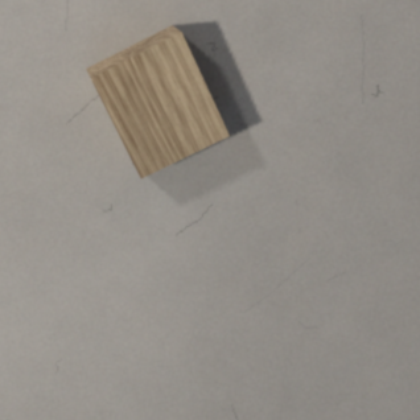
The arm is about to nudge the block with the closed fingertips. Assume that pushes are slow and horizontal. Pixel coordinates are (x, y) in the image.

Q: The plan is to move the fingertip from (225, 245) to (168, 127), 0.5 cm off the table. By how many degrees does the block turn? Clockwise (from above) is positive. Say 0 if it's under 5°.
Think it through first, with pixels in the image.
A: In the image, it goes mostly up.
The center of mass is at (156, 101).
The push's line passes through the center of mass.
Pushing up, through the center of mass, slides it with almost no turn.
Answer: 0
